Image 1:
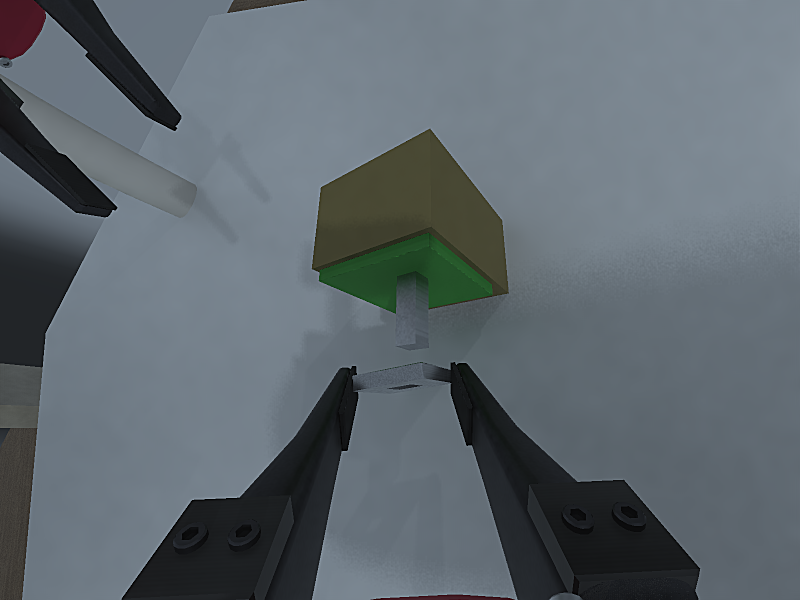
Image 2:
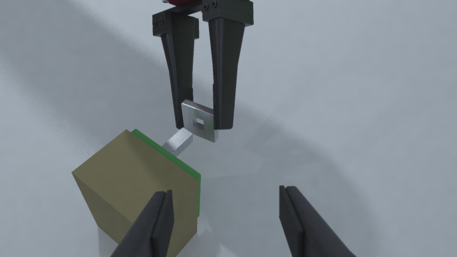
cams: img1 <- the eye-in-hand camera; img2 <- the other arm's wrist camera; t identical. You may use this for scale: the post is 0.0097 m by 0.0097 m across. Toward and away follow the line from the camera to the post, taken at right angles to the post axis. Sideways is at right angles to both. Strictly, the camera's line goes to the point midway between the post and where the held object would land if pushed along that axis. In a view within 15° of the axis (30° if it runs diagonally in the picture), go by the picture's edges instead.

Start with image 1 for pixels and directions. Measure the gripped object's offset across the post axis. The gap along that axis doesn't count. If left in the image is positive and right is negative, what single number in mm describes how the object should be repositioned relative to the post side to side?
-3.4 mm
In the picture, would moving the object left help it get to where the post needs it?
No
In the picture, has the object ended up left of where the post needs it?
Yes
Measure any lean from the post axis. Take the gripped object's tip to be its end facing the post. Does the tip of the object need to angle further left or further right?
Further right
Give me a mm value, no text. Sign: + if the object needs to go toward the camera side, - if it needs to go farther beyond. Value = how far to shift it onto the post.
-2.9
